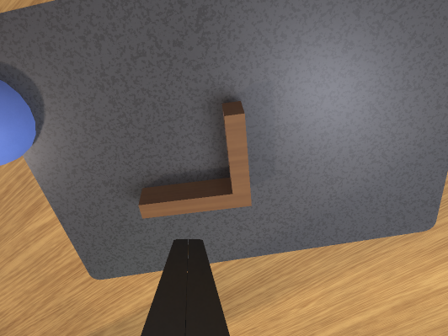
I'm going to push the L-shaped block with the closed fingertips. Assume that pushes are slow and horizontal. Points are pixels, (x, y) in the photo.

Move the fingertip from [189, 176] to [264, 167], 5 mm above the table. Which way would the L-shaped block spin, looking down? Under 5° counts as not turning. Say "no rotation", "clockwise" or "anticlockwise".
no rotation
